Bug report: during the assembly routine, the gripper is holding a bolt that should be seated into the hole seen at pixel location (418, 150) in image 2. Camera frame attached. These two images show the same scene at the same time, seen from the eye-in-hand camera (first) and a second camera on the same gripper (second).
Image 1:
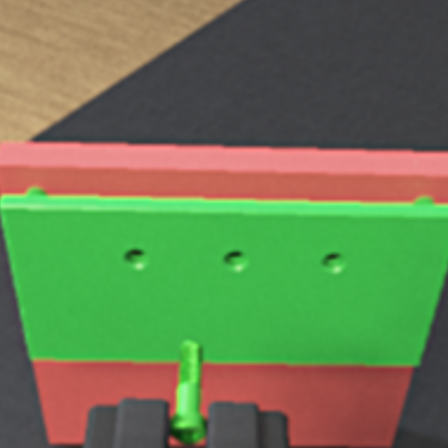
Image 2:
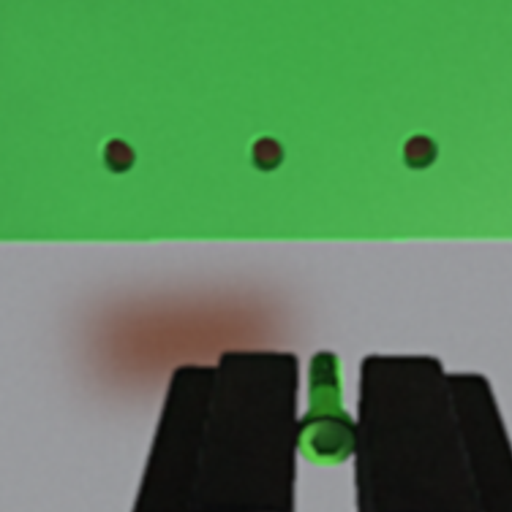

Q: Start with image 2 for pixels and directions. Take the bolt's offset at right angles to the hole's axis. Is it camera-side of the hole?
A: No.
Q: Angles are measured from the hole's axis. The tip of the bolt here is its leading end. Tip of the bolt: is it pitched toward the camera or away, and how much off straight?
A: Away, 3.3°
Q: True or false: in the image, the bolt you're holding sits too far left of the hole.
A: True
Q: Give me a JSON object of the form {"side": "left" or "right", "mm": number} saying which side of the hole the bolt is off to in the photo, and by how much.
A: {"side": "left", "mm": 15.3}
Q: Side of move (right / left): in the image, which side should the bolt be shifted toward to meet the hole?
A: Right
